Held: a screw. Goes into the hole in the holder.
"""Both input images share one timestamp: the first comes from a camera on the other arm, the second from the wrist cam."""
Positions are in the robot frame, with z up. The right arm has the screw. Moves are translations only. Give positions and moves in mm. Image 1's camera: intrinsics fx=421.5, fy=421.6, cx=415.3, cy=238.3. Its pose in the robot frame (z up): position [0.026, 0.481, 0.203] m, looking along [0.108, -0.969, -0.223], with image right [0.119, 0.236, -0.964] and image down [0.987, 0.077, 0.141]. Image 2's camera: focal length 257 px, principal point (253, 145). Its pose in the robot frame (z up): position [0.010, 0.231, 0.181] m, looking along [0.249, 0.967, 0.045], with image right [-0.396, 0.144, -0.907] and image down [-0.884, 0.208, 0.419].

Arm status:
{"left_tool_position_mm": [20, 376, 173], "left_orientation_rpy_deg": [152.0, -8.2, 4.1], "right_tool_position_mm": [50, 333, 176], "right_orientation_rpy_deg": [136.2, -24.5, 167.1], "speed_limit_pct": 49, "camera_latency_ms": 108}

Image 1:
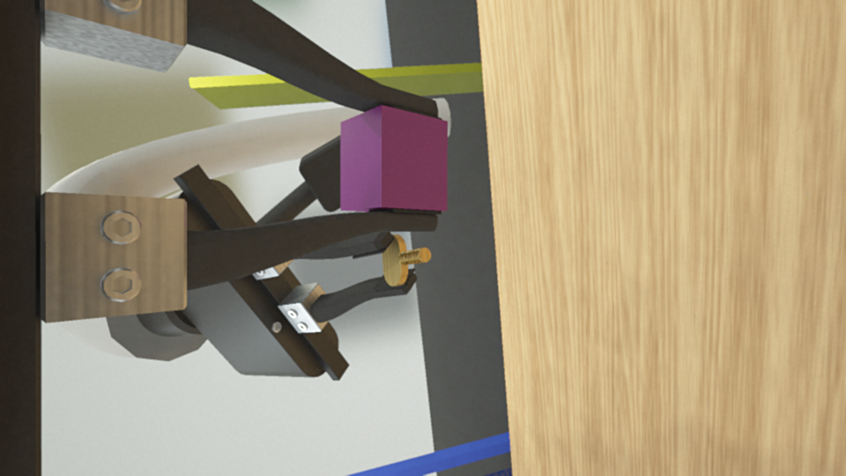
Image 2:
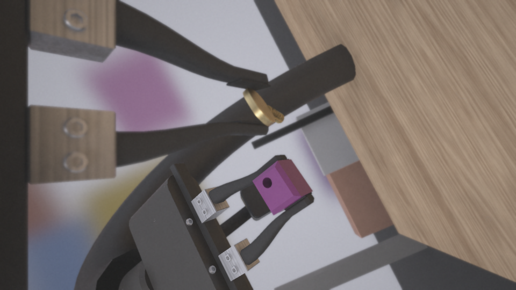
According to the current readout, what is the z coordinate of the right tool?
176
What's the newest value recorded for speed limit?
49%
